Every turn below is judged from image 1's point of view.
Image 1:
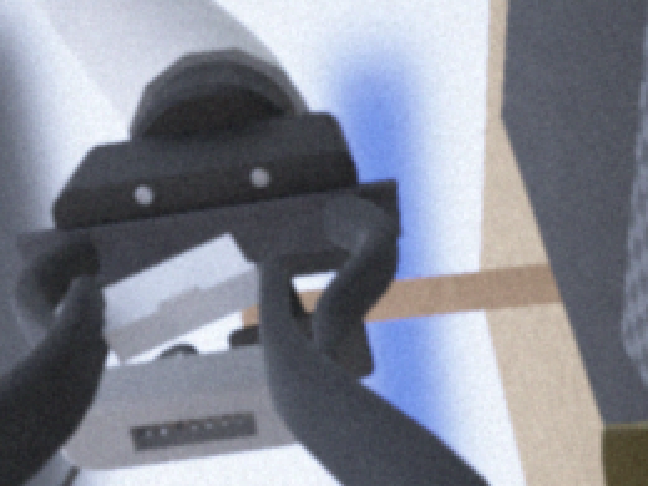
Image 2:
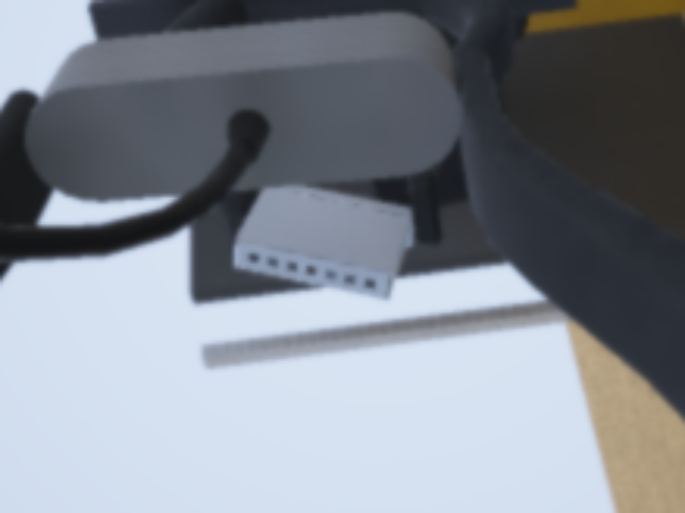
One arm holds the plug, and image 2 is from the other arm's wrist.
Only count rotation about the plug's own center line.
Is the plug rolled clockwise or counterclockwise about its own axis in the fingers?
Counterclockwise
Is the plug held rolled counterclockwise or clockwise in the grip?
Counterclockwise
